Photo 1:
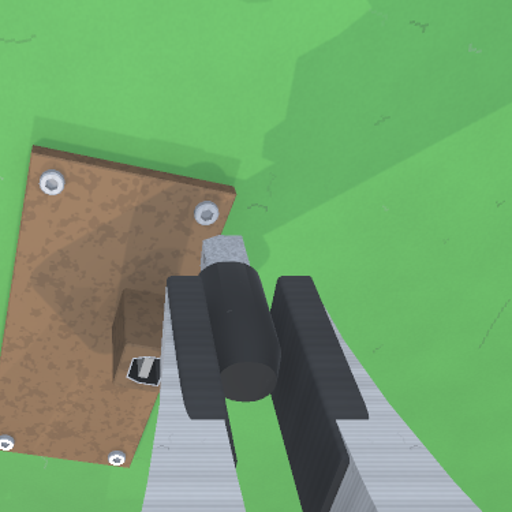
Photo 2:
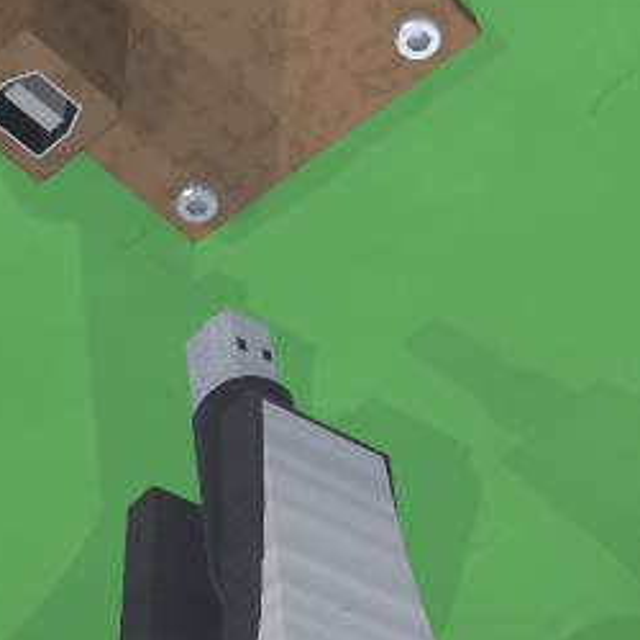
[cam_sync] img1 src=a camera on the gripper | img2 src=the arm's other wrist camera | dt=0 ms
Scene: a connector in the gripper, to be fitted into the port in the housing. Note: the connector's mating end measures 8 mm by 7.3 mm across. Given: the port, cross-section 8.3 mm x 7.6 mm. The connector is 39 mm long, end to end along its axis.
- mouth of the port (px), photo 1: (146,370)
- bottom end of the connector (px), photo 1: (220,252)
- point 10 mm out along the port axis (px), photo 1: (148,401)
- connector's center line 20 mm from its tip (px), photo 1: (231,310)
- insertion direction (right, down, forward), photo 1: [0.00, -0.64, 0.77]
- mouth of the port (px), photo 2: (33,111)
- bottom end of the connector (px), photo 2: (230,335)
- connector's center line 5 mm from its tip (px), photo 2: (235,365)
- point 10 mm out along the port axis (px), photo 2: (23,169)
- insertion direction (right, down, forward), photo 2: [-0.01, -0.66, 0.75]
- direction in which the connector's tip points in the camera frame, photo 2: [-0.10, -0.66, 0.75]
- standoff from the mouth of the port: 2.3 mm
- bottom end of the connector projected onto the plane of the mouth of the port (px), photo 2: (229,322)
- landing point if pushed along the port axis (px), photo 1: (218,246)
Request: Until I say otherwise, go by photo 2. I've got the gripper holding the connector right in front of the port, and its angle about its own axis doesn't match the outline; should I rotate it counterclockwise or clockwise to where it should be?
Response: Rotate it 12.5° clockwise.
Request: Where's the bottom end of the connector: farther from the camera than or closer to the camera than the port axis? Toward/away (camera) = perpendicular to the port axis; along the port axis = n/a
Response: farther
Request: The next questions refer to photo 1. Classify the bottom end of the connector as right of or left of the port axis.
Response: right
